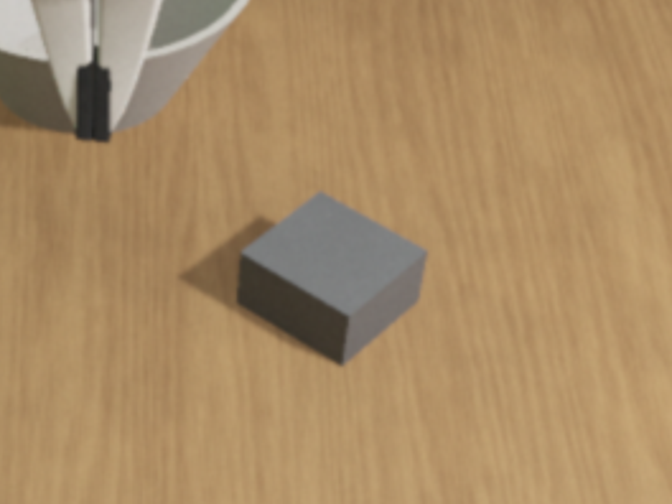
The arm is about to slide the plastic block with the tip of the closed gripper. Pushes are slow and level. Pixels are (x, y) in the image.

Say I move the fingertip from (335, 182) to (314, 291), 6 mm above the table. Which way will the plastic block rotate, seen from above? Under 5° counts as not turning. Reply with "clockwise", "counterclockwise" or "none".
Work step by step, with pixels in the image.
In the image, it goes mostly down.
The center of mass is at (330, 277). Projected to the push's height, it's at (329, 289).
The push's line passes left of the center of mass.
Pushing down, left of the center of mass, turns it counterclockwise.
Answer: counterclockwise
